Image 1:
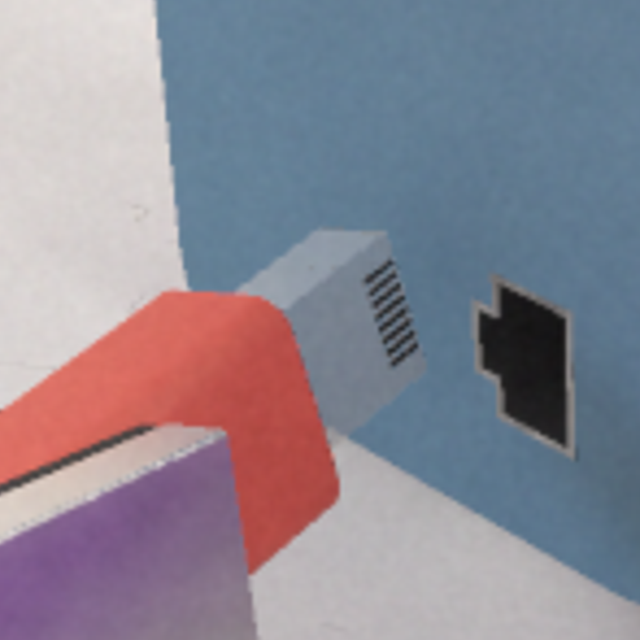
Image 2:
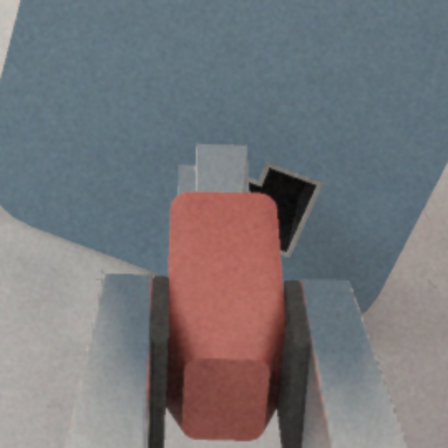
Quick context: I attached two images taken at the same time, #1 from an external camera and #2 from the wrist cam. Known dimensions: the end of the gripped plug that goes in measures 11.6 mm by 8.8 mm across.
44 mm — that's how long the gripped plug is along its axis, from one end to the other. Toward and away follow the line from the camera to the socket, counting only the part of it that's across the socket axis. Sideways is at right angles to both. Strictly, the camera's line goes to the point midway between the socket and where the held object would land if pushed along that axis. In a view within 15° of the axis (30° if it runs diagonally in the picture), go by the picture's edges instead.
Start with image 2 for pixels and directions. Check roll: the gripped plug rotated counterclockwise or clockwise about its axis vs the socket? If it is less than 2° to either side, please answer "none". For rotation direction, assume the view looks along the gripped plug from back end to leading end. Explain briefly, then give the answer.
Across its leading end, its midline runs from [186, 179] to [252, 181]
Matched to the socket, that would run from [187, 172] to [250, 188]
So it's rolled about 16° counterclockwise
Answer: Counterclockwise
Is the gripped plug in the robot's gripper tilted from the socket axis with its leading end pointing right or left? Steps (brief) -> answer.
Leading end at [219, 180]
30 mm back along its center line: [222, 322]
If it were straight, that would be at [178, 308]
The difference has a component of 46.9 px right
At about 8.54 px/mm, that's 46.9 / 8.54 = 5.5 mm
Its back end leans asin(5.5 / 30) = 11° that way, so its leading end points left
Answer: Left
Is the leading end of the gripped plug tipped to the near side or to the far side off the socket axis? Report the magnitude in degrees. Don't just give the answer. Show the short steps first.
If it were straight, the gripped plug would be seen about 31° from end-on
It's seen about 33° from end-on
Its back end leans 33 - 31 = 2° to the far side, so its leading end points to the near side
Answer: Near side, 2°
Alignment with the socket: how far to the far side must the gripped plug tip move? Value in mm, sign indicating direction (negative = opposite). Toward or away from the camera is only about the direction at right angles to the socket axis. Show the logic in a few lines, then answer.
Image 2: leading end at [219, 180], socket at [278, 210]
Image 1: leading end at [375, 297], socket at [533, 366]
Let g be the gap along the axis, d the offset away from image 2's camera, and s the offset to the right in image 2
s ≈ -8.9 mm
In image 2 it looks -2.0 mm out along the axis: 0.53 g + 0.85 d + 0.04 s = -2.0
In image 1 it looks 7.5 mm out along the axis: 0.81 g + 0.36 d - 0.46 s = 7.5
Solving: g = 7.0 mm, d = -6.3 mm
Answer: 6.3
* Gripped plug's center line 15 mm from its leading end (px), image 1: [251, 394]
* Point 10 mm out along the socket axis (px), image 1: [438, 423]
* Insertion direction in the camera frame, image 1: [0.72, -0.38, 0.58]
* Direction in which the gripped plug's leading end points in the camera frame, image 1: [0.58, -0.44, 0.69]
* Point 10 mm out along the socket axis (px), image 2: [268, 248]
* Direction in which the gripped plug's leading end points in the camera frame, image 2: [0.03, -0.65, 0.76]
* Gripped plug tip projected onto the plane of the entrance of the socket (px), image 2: [227, 154]
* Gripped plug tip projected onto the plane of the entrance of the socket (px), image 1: [442, 259]
